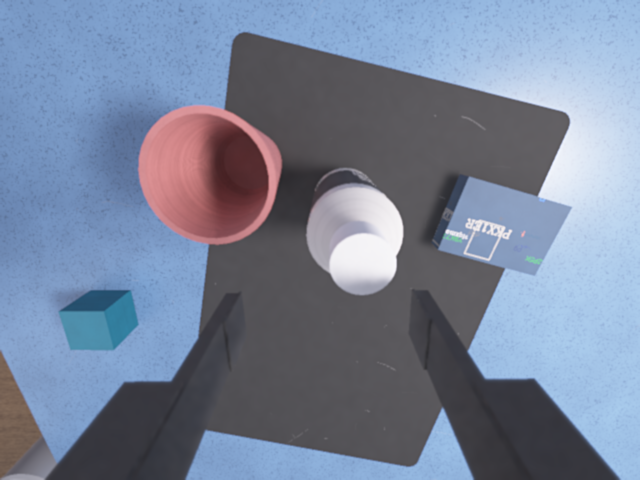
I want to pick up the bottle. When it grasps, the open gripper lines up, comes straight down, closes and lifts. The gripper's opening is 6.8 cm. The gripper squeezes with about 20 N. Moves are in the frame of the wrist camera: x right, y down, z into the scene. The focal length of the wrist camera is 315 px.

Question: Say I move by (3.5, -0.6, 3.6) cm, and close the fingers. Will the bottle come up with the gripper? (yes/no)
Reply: no
